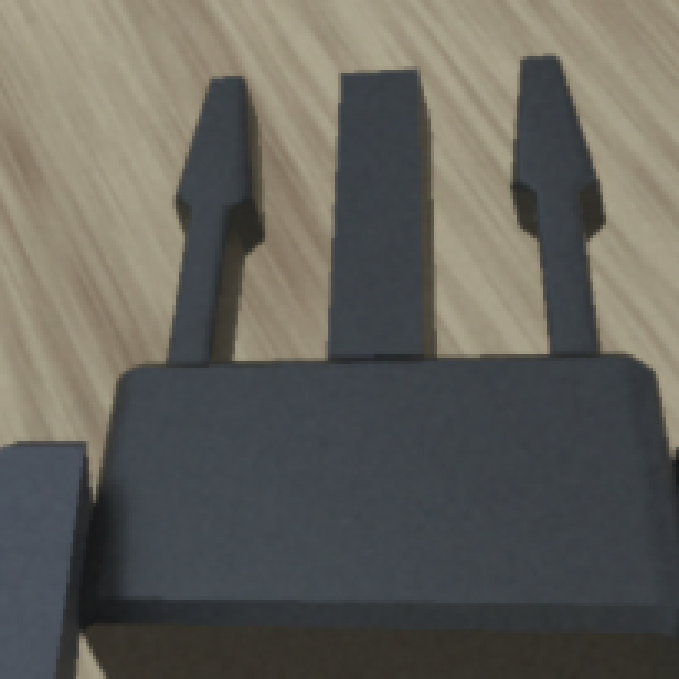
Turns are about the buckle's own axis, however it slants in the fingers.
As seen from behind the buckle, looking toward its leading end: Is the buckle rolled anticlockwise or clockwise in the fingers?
Anticlockwise
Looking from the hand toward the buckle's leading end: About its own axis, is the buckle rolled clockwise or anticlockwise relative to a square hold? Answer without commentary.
Anticlockwise
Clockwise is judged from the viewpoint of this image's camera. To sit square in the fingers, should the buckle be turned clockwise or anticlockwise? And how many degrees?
12° clockwise
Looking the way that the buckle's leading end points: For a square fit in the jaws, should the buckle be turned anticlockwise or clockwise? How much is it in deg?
12° clockwise
